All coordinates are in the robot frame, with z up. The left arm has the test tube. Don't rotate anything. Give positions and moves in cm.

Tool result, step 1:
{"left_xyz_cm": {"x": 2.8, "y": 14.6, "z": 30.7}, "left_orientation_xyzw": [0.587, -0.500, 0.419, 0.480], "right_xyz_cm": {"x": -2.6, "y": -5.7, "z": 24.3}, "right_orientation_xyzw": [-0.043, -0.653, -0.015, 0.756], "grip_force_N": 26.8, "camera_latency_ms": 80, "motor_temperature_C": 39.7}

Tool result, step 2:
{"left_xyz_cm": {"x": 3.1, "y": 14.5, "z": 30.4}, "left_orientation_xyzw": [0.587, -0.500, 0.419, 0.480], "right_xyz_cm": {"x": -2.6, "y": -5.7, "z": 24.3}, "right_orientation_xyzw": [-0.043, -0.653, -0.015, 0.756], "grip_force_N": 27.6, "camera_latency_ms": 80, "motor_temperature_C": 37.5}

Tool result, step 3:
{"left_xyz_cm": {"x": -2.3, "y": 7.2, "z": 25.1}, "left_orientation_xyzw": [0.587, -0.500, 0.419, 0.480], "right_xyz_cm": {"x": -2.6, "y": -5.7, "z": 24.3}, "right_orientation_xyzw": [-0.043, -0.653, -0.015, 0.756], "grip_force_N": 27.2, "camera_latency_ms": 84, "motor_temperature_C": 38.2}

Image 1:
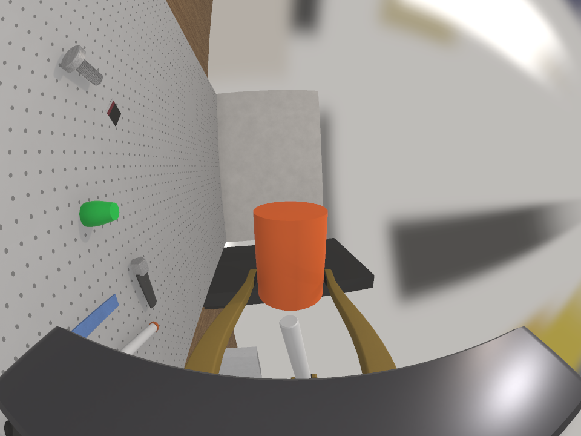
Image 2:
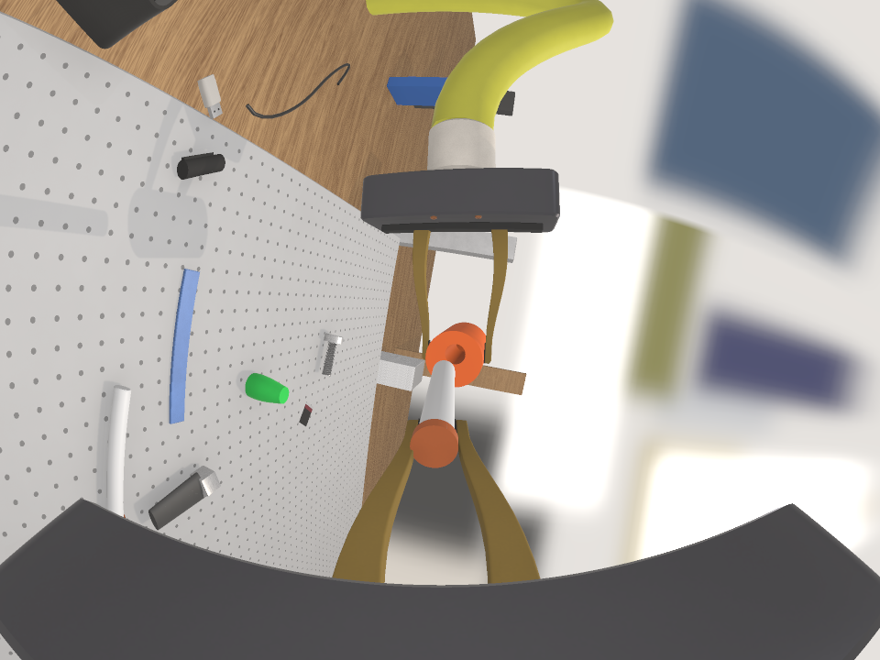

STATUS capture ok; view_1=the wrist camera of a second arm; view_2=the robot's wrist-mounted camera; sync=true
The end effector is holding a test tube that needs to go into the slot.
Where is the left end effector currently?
{"x": -2.3, "y": 7.2, "z": 25.1}
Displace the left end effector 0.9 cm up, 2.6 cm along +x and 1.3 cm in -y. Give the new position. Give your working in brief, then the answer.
Now at {"x": -2.3, "y": 7.2, "z": 25.1}
Move by {"x": 2.6, "y": -1.3, "z": 0.9}
x: -2.3 + 2.6 = 0.3
y: 7.2 - 1.3 = 5.9
z: 25.1 + 0.9 = 26.0
Final answer: {"x": 0.3, "y": 5.9, "z": 26.0}
